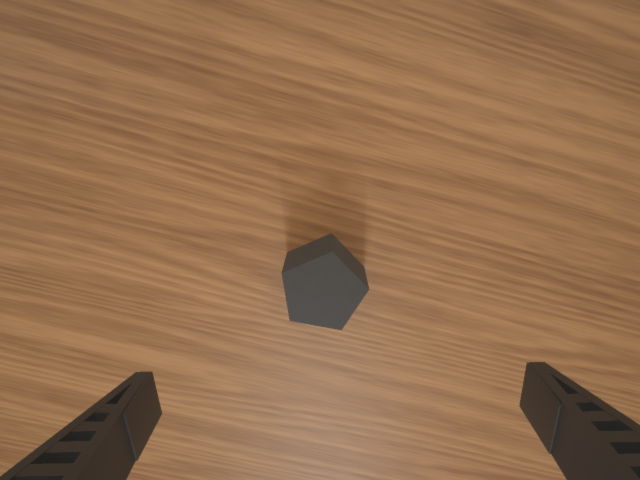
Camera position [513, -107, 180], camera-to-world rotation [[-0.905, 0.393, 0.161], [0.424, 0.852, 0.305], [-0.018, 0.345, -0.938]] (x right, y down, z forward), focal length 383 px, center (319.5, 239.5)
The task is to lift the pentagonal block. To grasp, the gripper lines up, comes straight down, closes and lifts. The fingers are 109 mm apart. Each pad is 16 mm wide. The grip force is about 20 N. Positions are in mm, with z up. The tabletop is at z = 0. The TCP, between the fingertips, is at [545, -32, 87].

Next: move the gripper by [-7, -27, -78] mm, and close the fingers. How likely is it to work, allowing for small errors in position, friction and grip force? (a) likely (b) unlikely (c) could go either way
b

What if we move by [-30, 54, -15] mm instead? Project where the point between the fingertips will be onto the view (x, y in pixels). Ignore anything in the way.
[470, 440]

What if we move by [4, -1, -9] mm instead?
[324, 369]
